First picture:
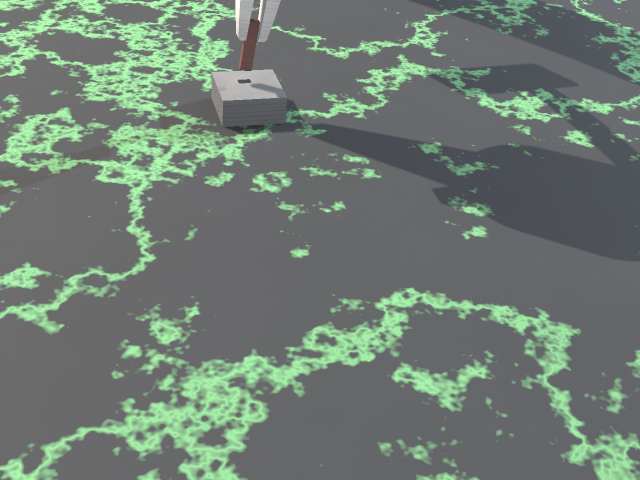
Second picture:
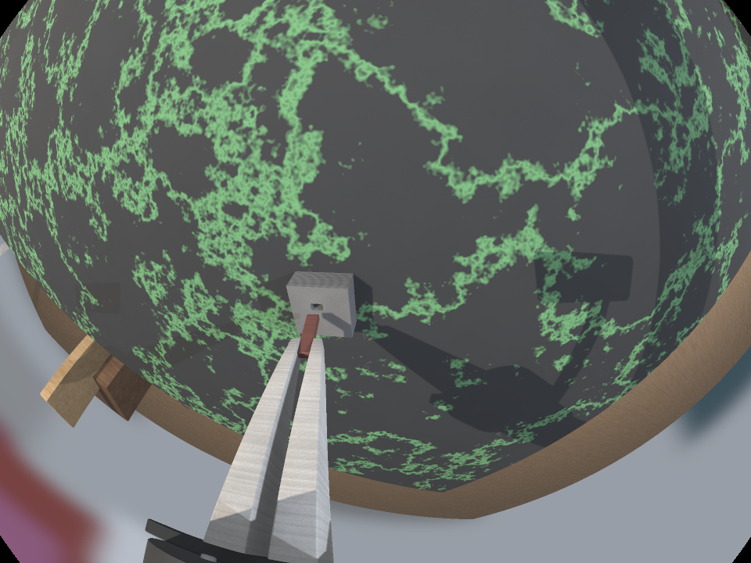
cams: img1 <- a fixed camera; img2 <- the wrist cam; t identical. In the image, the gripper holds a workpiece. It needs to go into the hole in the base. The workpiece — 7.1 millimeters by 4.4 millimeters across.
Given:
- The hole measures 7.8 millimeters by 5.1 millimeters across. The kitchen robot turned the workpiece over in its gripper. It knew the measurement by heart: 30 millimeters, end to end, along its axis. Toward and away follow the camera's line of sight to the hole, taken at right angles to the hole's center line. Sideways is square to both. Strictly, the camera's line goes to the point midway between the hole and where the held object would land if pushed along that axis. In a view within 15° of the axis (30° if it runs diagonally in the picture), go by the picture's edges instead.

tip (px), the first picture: x=245, y=69
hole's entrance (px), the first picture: x=244, y=81
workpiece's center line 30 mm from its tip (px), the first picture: x=253, y=20
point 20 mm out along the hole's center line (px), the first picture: x=245, y=49
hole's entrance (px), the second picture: x=316, y=307
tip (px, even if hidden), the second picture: x=313, y=316
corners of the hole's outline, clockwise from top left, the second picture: x=310, y=303, x=322, y=304, x=323, y=311, x=311, y=310
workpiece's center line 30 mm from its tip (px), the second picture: x=304, y=355
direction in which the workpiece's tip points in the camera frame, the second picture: [-0.02, -0.56, 0.83]
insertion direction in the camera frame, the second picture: [0.11, -0.56, 0.82]
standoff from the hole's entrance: 7.8 mm
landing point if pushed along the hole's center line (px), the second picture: x=316, y=308
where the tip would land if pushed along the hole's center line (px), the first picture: x=244, y=81
